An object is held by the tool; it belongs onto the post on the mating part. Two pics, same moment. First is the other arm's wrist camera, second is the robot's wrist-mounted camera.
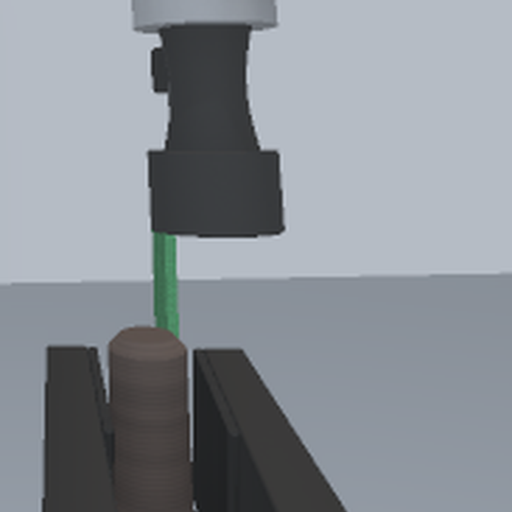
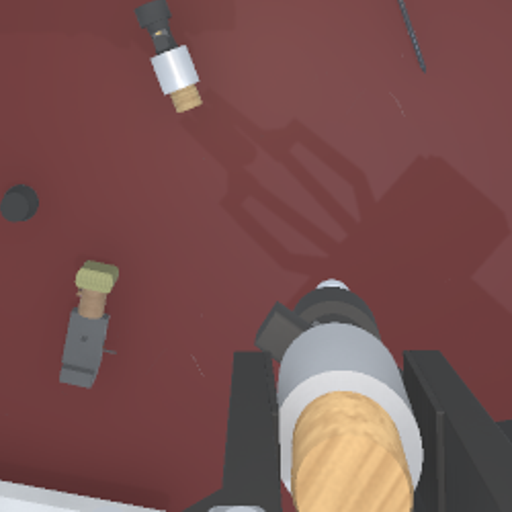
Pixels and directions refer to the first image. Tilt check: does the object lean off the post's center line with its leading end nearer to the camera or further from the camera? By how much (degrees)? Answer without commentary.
5.1 degrees nearer

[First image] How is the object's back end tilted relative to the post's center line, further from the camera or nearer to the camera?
further

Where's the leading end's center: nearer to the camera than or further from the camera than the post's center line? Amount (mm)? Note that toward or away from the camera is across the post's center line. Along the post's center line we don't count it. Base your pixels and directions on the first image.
31 mm further

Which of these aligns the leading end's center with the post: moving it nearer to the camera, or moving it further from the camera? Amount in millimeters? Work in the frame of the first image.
31 mm nearer

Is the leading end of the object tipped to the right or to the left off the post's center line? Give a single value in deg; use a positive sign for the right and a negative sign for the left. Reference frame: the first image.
0.9

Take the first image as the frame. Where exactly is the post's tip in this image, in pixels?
(146, 334)

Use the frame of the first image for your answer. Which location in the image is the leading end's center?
(217, 230)

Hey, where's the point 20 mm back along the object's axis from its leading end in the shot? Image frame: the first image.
(208, 99)

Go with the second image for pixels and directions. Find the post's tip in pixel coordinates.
(379, 450)

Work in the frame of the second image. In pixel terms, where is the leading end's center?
(332, 331)

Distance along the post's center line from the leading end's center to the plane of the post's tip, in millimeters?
7 mm

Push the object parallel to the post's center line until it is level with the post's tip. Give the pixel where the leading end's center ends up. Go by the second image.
(329, 319)

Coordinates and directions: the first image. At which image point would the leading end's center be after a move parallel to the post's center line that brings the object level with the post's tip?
(219, 277)

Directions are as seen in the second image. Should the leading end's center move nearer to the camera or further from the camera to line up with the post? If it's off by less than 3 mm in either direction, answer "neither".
further

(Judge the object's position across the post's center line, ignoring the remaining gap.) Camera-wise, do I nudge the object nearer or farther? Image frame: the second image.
farther

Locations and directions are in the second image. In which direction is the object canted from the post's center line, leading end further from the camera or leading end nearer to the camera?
further

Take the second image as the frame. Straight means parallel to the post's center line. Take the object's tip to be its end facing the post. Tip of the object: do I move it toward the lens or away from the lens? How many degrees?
Toward the lens, 4.3°
